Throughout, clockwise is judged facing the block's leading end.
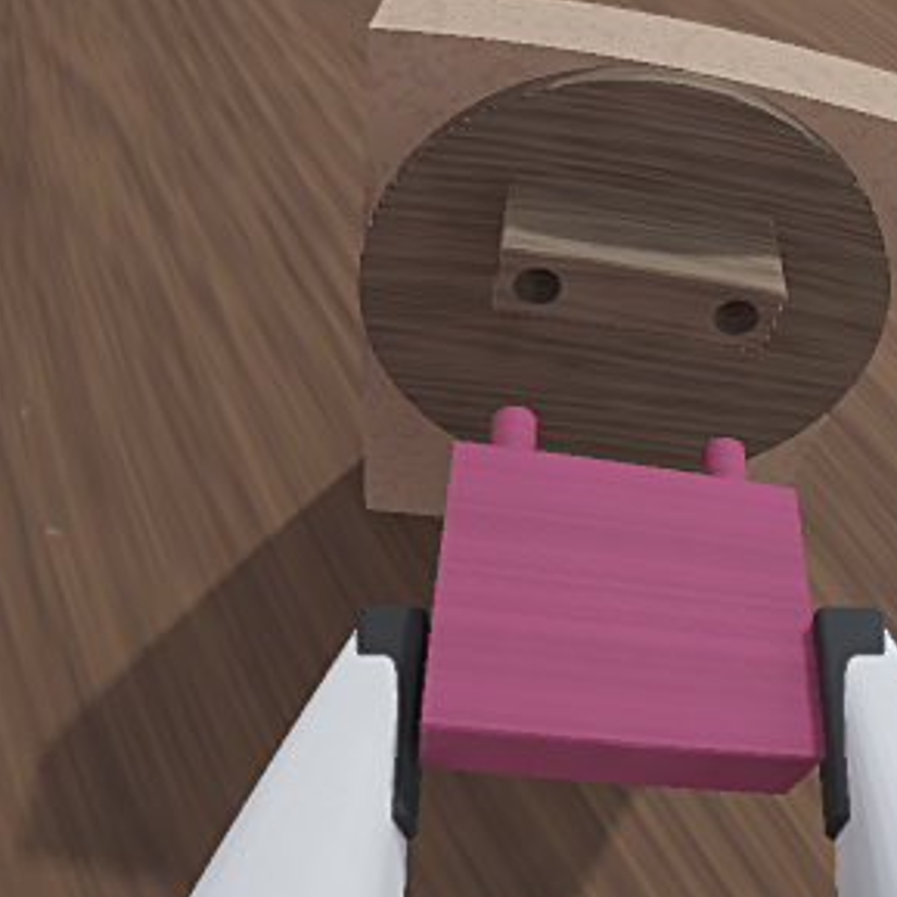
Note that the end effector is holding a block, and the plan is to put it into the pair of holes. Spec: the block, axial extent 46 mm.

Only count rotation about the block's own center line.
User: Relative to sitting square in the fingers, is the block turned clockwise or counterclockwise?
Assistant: counterclockwise

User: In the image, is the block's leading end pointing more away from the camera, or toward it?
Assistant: away

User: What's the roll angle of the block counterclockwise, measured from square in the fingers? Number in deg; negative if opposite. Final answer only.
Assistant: +13
